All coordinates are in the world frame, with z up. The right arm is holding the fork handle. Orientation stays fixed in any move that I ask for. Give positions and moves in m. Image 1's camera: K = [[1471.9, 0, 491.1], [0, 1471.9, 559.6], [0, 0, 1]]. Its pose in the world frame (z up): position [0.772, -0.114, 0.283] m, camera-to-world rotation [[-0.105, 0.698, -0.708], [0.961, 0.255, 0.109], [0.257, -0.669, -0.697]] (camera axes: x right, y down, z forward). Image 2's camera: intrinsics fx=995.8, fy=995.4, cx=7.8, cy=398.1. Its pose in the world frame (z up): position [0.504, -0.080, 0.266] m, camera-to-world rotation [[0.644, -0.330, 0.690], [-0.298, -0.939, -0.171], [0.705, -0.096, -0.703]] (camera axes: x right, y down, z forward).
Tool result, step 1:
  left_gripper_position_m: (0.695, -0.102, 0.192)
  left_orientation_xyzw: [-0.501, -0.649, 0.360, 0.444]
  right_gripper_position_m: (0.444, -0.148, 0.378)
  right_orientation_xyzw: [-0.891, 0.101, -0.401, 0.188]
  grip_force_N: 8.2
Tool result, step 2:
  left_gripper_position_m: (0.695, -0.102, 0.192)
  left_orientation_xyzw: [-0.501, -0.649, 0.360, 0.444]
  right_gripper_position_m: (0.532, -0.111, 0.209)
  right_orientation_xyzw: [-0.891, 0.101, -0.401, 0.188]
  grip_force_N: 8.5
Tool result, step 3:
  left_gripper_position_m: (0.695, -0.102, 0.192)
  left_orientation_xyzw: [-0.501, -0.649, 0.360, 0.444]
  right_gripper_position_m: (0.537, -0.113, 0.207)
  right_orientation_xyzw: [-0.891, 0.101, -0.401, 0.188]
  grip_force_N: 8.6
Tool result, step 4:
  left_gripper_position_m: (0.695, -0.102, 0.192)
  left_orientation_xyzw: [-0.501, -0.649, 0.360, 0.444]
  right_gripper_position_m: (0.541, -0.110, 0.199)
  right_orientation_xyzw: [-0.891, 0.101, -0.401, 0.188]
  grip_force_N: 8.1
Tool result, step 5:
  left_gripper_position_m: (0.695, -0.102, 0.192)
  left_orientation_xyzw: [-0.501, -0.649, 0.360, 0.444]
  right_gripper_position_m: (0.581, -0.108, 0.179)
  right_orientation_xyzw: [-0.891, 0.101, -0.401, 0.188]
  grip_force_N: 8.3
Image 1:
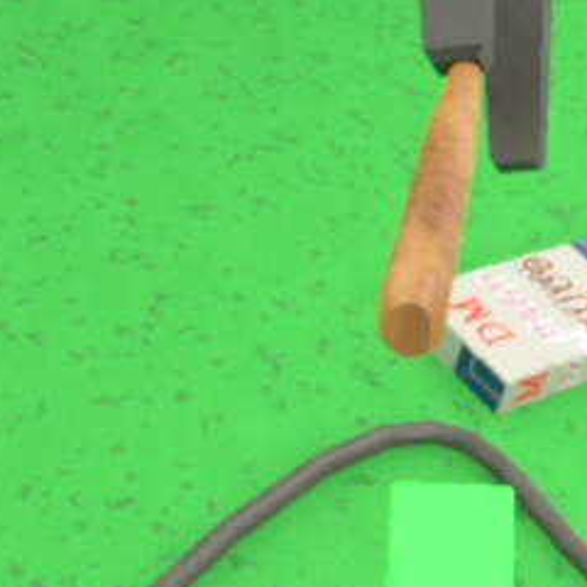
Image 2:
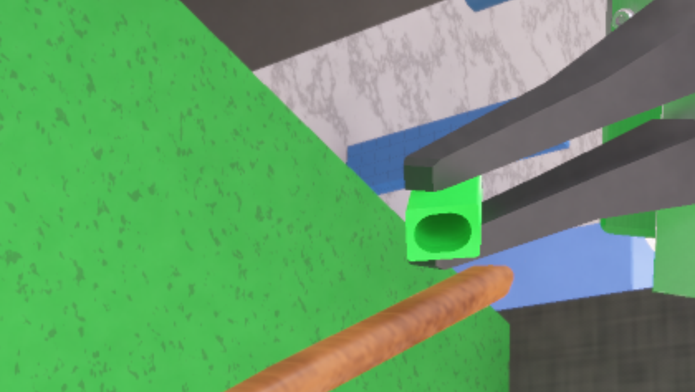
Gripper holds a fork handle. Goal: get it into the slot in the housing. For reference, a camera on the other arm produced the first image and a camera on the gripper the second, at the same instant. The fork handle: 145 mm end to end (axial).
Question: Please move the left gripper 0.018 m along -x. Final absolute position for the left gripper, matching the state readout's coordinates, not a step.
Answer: (0.677, -0.102, 0.192)
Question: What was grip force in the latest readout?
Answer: 8.3 N
